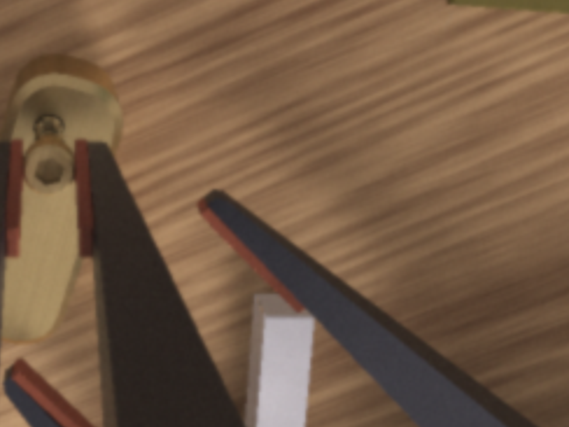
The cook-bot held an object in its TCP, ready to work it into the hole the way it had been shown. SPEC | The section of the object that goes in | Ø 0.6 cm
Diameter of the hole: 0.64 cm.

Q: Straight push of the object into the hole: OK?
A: Yes. It's lined up and straight, so push it straight in.
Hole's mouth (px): (49, 129)
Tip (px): (49, 130)
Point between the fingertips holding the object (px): (49, 152)
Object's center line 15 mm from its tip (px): (49, 155)
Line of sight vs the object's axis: 17.6 degrees
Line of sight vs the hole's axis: 17.5 degrees
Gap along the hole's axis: 0.2 mm
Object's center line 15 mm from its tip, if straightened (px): (49, 155)
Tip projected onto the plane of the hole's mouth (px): (49, 130)
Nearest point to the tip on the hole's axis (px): (49, 129)
